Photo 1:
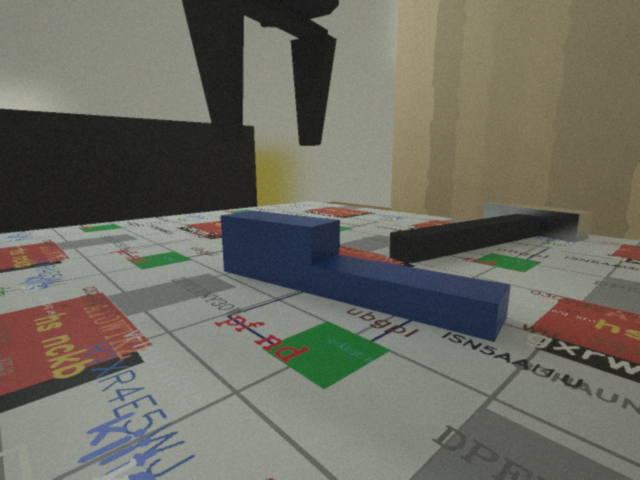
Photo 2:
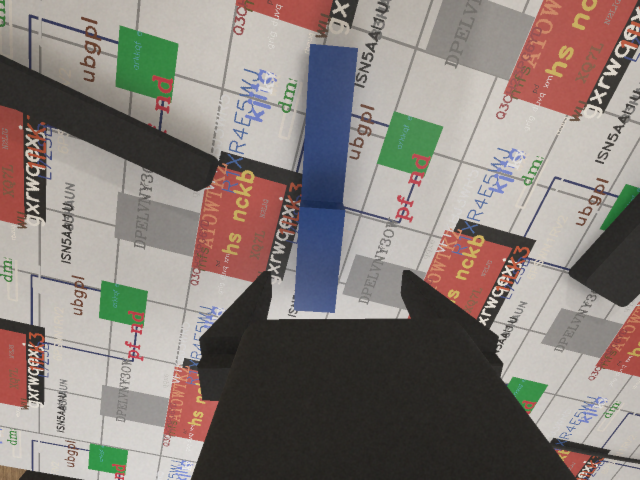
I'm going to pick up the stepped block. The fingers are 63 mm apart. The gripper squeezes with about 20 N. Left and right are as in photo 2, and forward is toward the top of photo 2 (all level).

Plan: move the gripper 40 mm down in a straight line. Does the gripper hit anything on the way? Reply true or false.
false
